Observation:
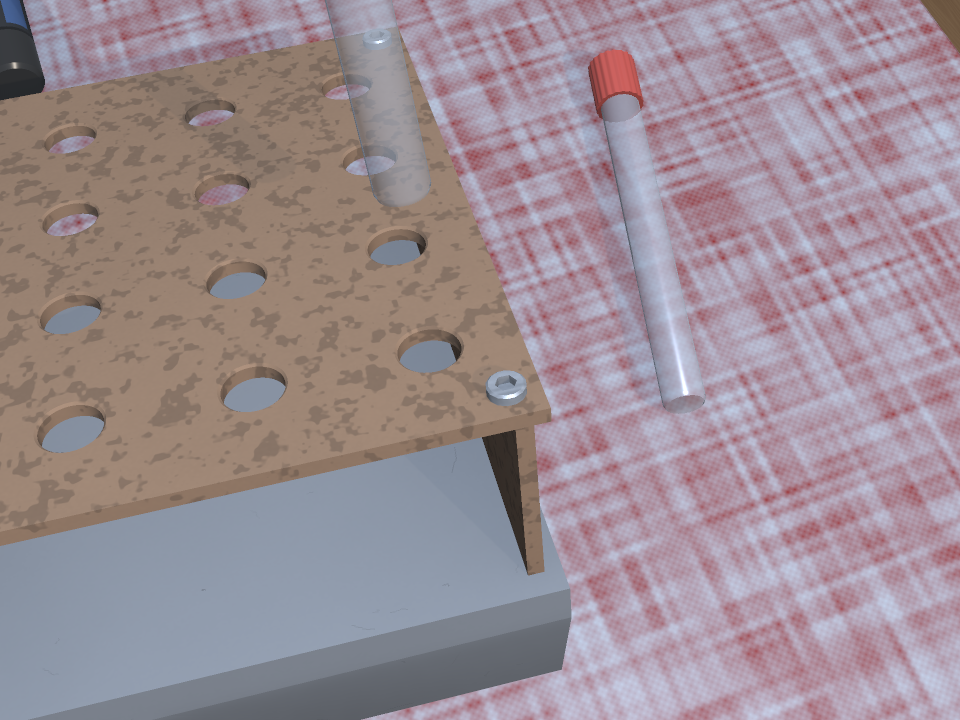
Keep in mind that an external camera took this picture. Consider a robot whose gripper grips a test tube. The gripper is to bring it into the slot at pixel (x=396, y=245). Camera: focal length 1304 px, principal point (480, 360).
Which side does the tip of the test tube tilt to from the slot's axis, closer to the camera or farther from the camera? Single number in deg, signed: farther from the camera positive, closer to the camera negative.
-5.6
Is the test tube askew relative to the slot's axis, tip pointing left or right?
Right
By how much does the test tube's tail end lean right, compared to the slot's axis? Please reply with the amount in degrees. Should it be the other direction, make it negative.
-4.3
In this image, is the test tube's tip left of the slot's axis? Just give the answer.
No
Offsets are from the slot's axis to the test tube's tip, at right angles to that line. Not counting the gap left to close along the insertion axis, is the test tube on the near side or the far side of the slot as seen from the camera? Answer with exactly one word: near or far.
near
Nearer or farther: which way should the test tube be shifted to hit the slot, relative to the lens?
Farther
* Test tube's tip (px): (403, 192)
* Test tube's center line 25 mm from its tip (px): (369, 46)
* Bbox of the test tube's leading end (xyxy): [377, 179, 429, 207]
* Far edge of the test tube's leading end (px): (401, 180)
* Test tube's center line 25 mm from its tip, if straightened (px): (383, 51)
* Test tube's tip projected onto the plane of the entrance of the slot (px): (416, 287)
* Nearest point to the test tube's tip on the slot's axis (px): (382, 151)
